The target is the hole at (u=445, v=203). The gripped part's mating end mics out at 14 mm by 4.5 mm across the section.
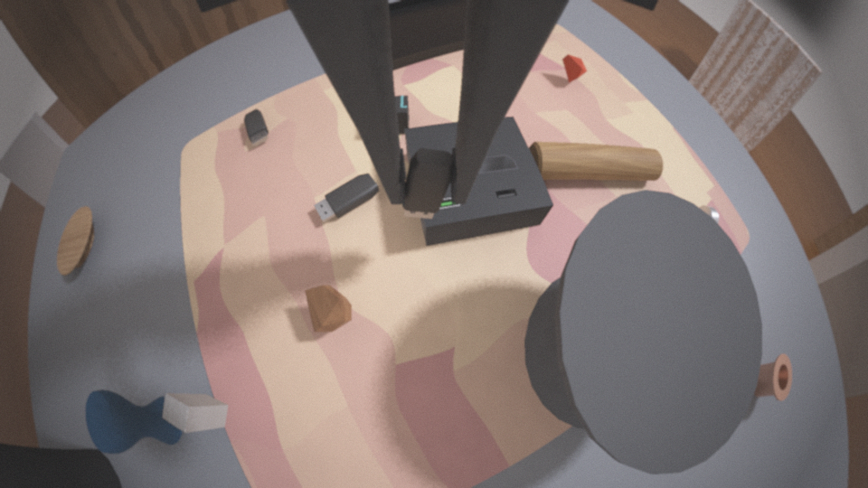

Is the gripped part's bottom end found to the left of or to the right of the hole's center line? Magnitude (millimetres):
14 mm left
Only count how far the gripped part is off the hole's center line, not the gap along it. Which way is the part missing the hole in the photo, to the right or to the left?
It's missing it to the left.
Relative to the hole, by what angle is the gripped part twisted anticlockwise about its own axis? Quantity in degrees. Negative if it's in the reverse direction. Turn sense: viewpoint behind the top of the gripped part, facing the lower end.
-11
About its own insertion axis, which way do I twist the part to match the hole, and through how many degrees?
Counterclockwise, through 11 degrees.
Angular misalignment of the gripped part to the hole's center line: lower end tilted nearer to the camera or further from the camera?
Nearer
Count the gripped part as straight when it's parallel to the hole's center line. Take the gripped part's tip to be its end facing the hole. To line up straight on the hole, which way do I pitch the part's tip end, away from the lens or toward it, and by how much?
Away from the lens, 4°
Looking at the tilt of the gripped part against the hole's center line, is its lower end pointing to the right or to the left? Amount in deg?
11 degrees left
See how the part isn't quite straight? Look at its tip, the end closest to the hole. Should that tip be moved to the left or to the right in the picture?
Right
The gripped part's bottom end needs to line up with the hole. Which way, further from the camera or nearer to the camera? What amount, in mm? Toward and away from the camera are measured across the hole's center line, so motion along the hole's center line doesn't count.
14 mm further
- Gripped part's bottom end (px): [417, 213]
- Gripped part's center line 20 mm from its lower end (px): [424, 189]
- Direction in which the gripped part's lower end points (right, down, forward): [-0.20, 0.45, 0.87]
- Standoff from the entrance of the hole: 13 mm
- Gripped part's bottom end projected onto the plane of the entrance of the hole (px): [418, 225]
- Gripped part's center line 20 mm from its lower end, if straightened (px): [416, 191]
